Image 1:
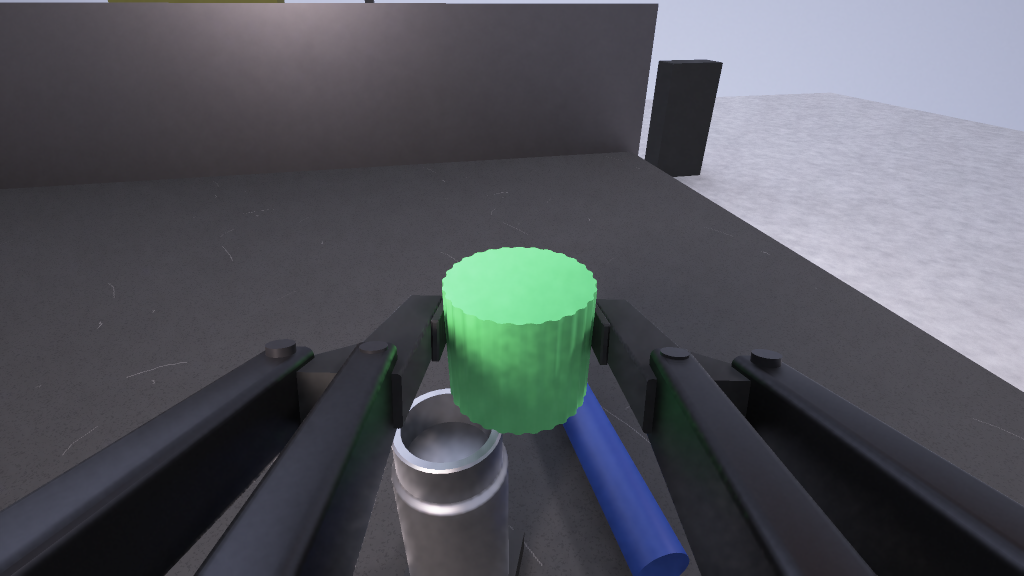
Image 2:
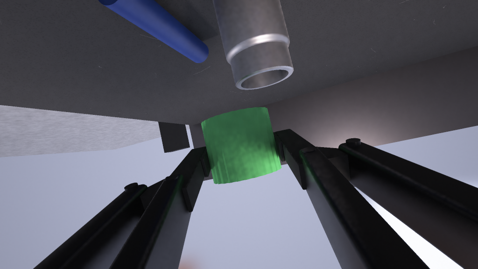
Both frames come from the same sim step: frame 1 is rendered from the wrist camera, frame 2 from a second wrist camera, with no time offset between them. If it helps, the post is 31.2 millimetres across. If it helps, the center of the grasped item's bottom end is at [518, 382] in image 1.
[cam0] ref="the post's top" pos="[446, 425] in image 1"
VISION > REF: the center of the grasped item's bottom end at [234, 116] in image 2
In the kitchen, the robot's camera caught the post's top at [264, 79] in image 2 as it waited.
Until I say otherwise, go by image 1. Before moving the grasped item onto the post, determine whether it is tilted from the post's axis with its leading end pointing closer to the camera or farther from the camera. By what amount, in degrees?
0°

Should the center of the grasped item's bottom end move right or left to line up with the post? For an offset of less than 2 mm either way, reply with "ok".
Left

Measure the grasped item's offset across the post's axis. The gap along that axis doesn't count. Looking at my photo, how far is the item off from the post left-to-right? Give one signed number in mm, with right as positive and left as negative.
+19.9 mm
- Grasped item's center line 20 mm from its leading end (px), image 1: [518, 320]
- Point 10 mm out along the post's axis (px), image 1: [444, 398]
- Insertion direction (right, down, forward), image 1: [0.00, 0.86, 0.51]
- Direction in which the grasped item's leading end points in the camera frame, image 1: [0.00, 0.86, 0.51]
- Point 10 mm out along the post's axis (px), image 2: [268, 98]
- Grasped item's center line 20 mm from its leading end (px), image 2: [242, 153]
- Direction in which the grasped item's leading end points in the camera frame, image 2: [-0.22, -0.97, 0.07]
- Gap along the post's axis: 15.4 mm
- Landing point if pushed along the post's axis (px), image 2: [228, 89]
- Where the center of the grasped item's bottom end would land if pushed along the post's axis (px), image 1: [517, 424]
